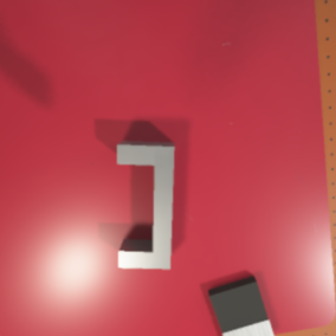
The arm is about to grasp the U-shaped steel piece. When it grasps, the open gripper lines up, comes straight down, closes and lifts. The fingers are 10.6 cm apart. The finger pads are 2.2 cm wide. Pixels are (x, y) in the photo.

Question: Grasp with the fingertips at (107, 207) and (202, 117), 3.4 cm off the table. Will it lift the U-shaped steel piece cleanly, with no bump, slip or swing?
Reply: No.
